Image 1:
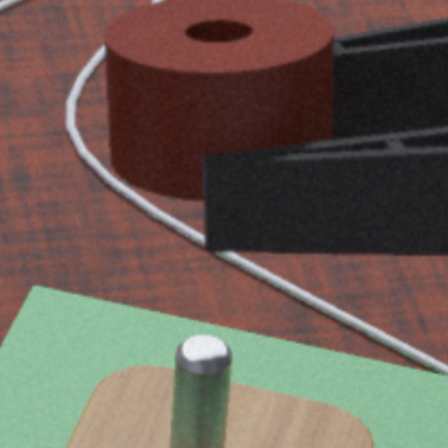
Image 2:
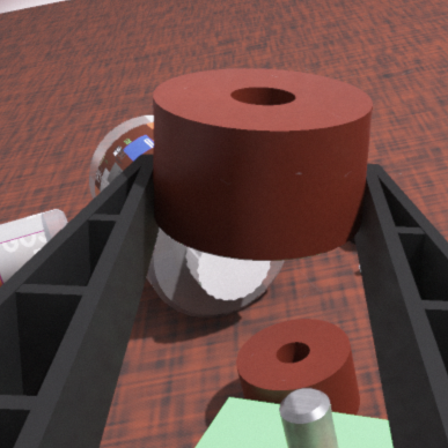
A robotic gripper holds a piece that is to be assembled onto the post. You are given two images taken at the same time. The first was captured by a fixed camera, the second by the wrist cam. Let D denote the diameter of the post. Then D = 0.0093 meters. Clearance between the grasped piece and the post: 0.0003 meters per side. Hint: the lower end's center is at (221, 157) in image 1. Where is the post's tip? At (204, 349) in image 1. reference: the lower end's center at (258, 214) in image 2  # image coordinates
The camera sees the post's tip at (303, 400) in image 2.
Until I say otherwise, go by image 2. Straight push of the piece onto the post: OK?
No. Tilt the piece's back end 14 degrees to the left, pivoting on its lower end. Shift the piece 0.7 mm to the right. Then guide it straight on.
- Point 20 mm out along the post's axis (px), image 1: (211, 251)
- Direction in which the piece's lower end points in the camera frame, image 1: [0.03, 0.88, 0.47]
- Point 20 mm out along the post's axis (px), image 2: (283, 308)
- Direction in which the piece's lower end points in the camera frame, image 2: [-0.05, 0.93, 0.38]
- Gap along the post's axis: 38.5 mm
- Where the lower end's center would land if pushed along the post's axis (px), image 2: (299, 402)
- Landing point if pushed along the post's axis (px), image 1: (206, 352)
